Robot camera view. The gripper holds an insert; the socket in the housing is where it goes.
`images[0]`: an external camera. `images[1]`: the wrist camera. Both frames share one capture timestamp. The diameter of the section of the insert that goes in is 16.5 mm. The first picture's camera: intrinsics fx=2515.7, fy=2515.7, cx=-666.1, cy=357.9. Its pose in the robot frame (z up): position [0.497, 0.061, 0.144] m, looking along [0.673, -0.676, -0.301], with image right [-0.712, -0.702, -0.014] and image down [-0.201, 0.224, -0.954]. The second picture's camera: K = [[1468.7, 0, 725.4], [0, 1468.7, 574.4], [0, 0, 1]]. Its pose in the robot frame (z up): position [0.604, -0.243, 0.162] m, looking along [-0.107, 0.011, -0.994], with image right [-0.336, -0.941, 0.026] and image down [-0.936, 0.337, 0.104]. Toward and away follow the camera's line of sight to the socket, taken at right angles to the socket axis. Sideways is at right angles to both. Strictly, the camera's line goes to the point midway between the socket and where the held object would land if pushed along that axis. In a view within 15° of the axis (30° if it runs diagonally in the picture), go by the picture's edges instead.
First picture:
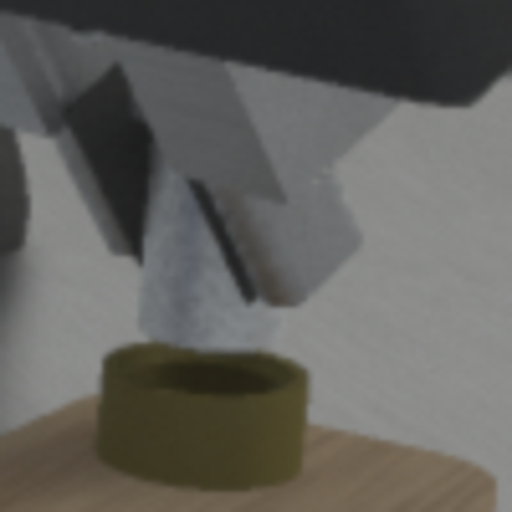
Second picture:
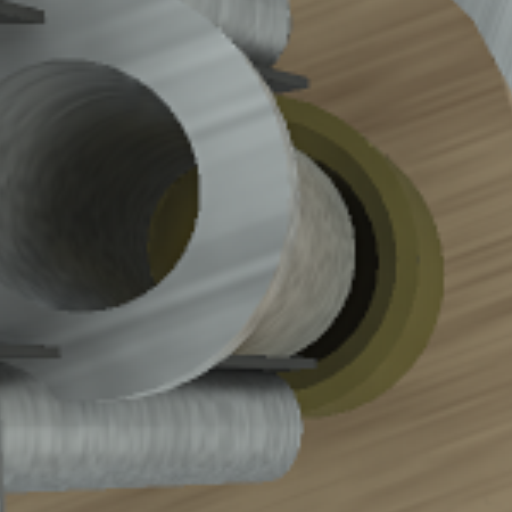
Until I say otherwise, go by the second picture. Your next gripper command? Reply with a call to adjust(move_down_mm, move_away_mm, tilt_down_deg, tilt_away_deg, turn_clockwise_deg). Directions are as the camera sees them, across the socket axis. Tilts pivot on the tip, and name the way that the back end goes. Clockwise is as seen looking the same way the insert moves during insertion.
adjust(0.0, 0.0, 0, 0, 0)

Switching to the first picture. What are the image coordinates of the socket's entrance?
x=205, y=369

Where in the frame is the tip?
x=208, y=330

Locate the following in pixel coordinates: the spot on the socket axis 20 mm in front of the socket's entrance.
x=220, y=207

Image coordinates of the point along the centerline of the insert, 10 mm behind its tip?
x=216, y=250

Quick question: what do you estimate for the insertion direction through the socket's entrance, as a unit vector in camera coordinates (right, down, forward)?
[0.01, 0.95, 0.30]

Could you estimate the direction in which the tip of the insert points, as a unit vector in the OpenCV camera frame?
[0.01, 0.95, 0.30]

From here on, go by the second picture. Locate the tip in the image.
x=239, y=249

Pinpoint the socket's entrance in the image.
x=258, y=257

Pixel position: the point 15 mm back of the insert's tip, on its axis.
x=164, y=221

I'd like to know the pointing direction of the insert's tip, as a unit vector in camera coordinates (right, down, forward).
[-0.03, -0.10, 0.99]

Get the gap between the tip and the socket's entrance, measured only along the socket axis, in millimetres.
4.8

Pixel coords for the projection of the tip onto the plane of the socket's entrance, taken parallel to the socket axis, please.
x=258, y=257

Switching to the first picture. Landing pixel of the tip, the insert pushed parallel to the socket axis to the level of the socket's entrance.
x=205, y=369
